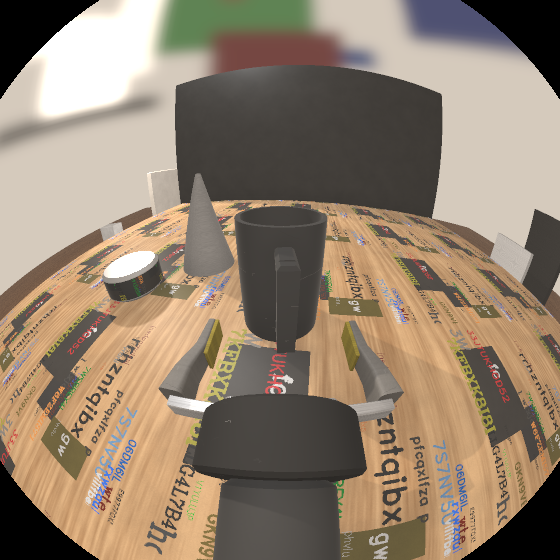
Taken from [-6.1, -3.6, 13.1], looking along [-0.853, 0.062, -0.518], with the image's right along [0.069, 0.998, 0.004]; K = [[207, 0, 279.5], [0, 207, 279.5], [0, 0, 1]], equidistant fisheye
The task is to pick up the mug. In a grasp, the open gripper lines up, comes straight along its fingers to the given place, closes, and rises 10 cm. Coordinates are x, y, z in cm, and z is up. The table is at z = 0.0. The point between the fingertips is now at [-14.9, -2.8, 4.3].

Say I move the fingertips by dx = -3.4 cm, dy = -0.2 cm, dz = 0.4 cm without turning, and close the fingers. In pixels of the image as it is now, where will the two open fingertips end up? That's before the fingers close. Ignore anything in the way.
[225, 291] and [327, 293]

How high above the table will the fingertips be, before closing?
4.7 cm

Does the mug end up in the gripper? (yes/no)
yes
